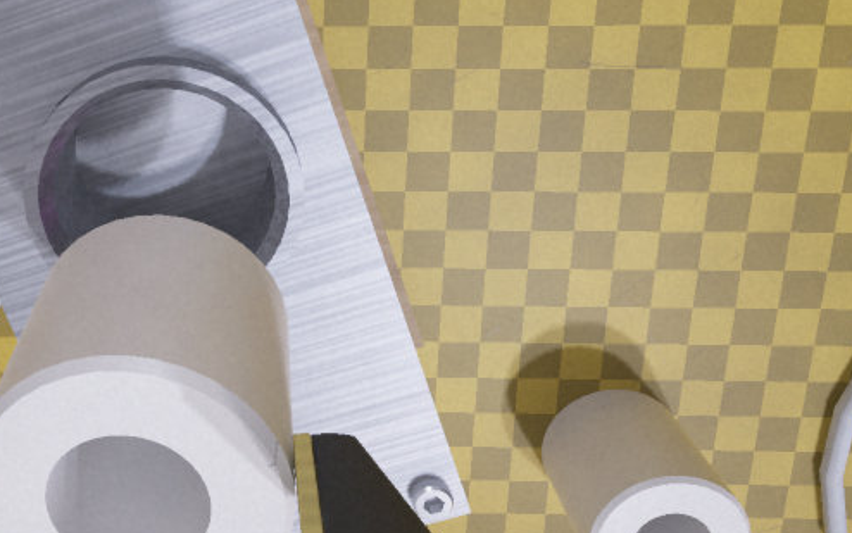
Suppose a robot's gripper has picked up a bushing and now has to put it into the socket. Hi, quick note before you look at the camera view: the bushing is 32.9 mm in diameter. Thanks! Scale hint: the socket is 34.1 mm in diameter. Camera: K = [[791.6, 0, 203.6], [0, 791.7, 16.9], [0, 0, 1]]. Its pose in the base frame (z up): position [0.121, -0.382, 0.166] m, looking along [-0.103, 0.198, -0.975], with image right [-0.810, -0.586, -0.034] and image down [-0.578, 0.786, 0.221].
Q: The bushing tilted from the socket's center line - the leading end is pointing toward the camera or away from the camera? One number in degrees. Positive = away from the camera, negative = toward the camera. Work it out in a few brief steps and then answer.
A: Leading end at (162, 327)
20 mm back along its center line: (138, 448)
If it were straight, that would be at (146, 441)
The difference has a component of 8.8 px away from the camera
At about 8.02 px/mm, that's 8.8 / 8.02 = 1.1 mm
Its back end leans asin(1.1 / 20) = 3° that way, so its leading end points toward the camera
So: -3
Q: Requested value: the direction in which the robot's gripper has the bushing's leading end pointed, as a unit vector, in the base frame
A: [0.00, -0.06, -1.00]
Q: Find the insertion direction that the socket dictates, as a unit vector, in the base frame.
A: [0.00, 0.00, -1.00]
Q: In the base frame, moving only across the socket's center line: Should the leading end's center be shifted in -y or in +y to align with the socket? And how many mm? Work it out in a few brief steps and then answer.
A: Move right ≈ -2.7 mm, along [-0.89, -0.45, 0.00]
Move away from the camera ≈ -8.9 mm, along [-0.45, 0.89, 0.00]
y: -2.7 × -0.45 + -8.9 × 0.89 = -6.7 mm
So: -y, 6.7 mm
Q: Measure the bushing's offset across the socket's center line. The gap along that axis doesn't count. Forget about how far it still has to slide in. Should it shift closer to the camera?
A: Yes
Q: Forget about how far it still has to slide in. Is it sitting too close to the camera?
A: No
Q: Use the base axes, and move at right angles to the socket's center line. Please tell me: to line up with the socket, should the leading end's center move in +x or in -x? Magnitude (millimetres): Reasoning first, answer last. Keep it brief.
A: Move right ≈ -2.7 mm, along [-0.89, -0.45, 0.00]
Move away from the camera ≈ -8.9 mm, along [-0.45, 0.89, 0.00]
x: -2.7 × -0.89 + -8.9 × -0.45 = 6.4 mm
So: +x, 6.4 mm
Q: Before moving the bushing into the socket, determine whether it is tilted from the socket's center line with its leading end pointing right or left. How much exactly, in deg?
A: right, 2 degrees
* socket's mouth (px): (163, 200)
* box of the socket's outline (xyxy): [51, 93, 275, 301]
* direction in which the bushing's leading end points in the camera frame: [0.08, -0.27, 0.96]
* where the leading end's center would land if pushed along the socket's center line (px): (172, 255)
